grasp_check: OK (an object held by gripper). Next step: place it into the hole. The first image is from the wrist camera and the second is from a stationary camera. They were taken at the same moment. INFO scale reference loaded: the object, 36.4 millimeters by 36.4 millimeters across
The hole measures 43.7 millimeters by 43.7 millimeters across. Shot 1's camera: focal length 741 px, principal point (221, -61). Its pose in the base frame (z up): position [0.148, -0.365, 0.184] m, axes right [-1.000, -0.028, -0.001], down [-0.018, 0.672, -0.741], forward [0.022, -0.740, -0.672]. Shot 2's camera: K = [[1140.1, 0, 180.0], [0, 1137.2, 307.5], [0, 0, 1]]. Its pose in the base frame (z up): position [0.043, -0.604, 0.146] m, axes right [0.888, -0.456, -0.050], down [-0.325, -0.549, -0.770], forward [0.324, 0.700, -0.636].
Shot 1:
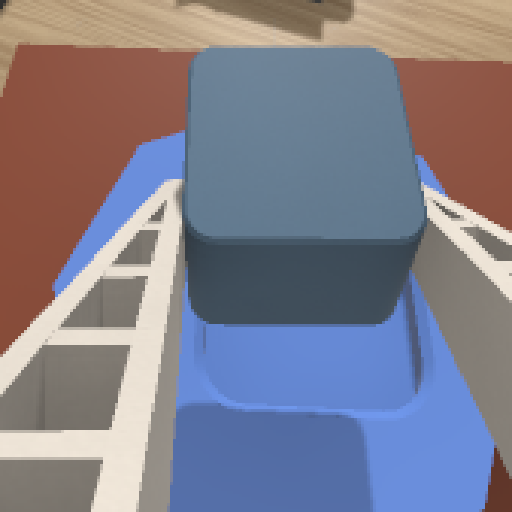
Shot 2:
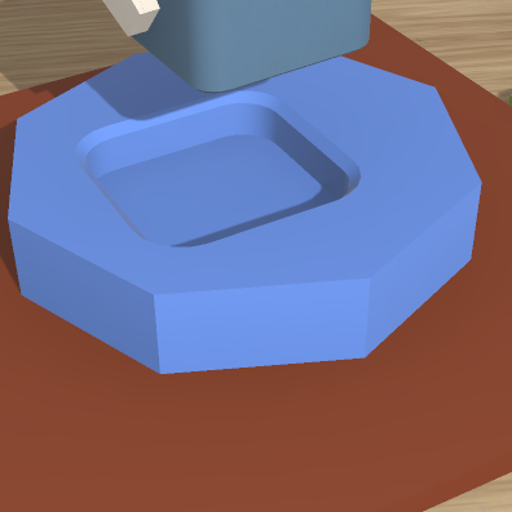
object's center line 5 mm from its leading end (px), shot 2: (241, 8)
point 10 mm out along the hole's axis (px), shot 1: (314, 266)
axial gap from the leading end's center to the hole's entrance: 26 mm
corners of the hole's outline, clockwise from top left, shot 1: (213, 187), (400, 195), (431, 410), (200, 398)
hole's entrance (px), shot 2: (214, 161)
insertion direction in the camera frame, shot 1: [0.00, 0.74, 0.67]
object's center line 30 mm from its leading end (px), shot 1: (298, 134)
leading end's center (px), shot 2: (241, 33)
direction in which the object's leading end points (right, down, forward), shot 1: [0.00, 0.74, 0.67]
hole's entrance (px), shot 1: (310, 287)
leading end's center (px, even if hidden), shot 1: (287, 224)
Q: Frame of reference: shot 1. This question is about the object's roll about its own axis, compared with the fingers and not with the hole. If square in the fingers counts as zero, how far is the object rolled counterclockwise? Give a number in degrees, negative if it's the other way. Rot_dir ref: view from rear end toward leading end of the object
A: -1
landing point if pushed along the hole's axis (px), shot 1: (280, 283)
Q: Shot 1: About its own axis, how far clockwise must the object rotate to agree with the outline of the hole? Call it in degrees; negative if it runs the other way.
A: +2
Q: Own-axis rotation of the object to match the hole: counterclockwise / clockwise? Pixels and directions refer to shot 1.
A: clockwise
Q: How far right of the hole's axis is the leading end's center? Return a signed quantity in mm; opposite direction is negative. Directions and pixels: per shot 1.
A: -6
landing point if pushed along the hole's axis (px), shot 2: (243, 153)
